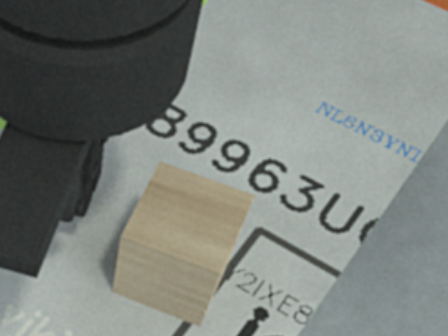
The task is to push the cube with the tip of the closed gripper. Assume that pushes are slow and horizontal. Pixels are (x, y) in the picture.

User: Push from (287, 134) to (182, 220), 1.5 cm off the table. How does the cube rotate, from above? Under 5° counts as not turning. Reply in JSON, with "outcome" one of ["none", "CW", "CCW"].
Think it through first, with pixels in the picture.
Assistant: In the picture, it goes mostly left.
The center of mass is at (180, 246).
The push's line passes above the center of mass.
Pushing left, above the center of mass, turns it counterclockwise.
Answer: {"outcome": "CCW"}
